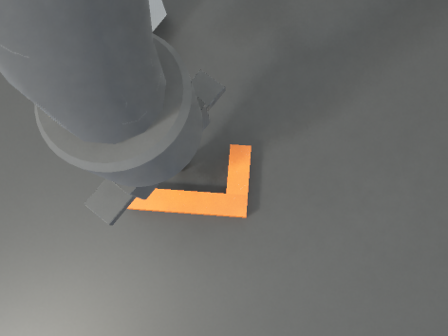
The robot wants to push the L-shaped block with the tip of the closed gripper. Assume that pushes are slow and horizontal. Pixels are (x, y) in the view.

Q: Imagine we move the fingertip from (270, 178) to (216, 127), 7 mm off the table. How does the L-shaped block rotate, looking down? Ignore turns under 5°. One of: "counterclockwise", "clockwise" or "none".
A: counterclockwise
